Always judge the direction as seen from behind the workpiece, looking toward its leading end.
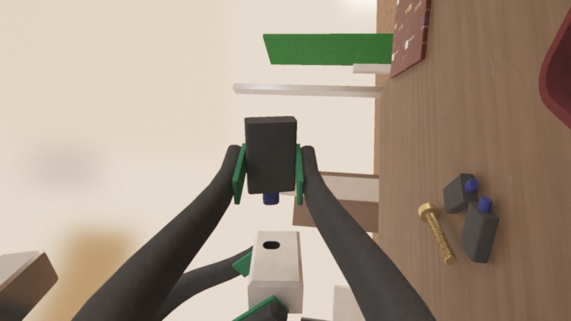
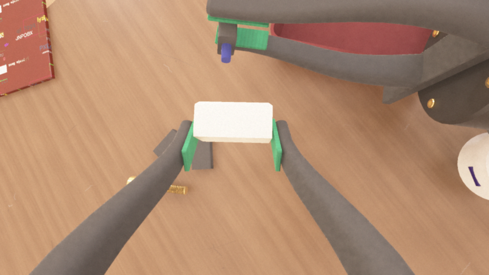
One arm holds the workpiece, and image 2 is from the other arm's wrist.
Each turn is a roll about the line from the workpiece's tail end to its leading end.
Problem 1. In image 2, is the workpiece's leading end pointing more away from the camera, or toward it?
Toward

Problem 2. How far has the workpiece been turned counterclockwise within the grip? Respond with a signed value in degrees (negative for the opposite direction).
+10

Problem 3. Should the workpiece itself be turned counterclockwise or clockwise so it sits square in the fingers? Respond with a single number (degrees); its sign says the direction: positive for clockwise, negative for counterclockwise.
+10
